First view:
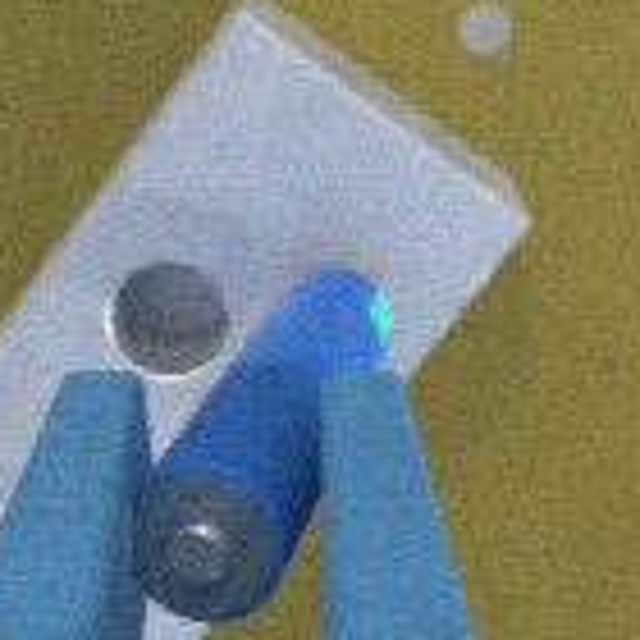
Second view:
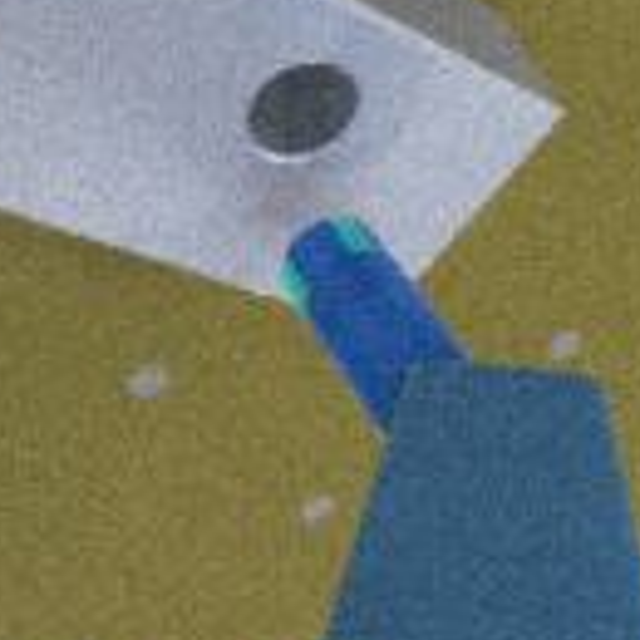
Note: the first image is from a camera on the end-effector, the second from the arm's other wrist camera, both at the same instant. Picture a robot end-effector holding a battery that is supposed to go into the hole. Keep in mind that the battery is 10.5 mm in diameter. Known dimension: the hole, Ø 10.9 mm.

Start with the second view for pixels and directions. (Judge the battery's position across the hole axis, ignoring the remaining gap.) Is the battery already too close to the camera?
No
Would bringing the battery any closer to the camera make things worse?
No
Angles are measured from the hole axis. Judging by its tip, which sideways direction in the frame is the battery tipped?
Left
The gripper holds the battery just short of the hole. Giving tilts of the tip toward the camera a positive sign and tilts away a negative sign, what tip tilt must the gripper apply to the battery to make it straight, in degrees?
+10°
